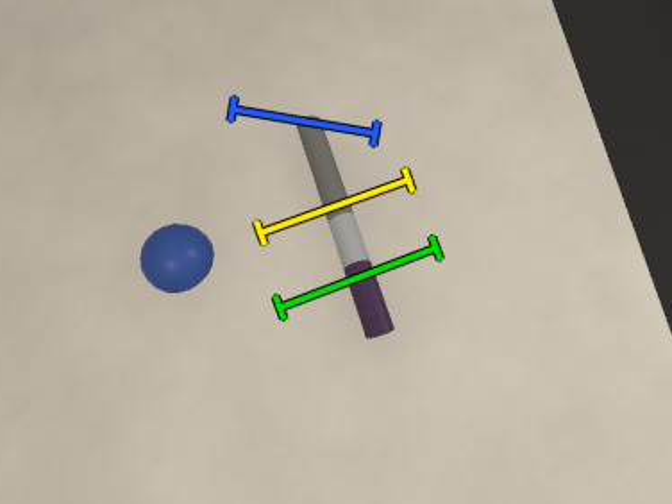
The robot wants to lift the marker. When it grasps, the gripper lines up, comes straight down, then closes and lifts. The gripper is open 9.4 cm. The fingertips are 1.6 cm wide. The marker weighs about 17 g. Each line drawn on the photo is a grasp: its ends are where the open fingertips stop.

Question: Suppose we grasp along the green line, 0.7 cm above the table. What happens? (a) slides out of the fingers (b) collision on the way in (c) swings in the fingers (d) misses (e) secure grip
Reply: e
